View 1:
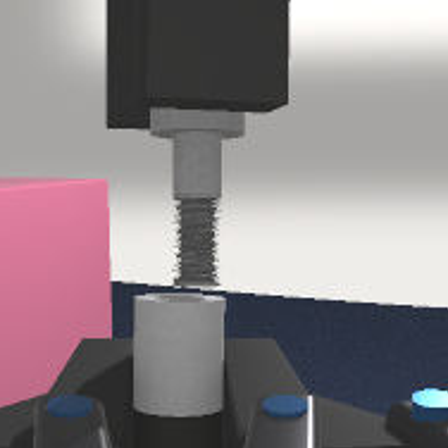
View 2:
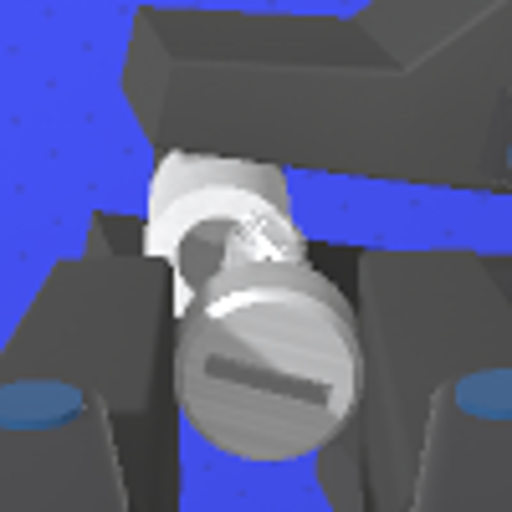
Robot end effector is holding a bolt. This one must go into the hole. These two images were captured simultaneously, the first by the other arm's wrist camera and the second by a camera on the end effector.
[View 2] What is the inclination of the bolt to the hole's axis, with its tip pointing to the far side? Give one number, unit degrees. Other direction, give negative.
0
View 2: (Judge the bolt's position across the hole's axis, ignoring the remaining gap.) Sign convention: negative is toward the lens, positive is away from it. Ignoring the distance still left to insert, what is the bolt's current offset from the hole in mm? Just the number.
-1.1
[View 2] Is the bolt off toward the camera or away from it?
toward
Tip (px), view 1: [196, 285]
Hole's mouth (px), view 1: [179, 297]
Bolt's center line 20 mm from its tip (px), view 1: [197, 118]
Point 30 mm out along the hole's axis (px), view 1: [182, 53]
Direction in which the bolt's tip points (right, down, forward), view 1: [-0.01, 1.00, -0.08]
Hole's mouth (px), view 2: [220, 258]
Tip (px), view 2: [265, 249]
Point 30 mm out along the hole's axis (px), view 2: [224, 432]
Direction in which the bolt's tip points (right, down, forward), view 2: [0.01, -0.14, 0.99]
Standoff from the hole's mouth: 1.7 mm
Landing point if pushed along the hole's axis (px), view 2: [265, 241]
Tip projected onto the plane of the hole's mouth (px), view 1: [196, 299]
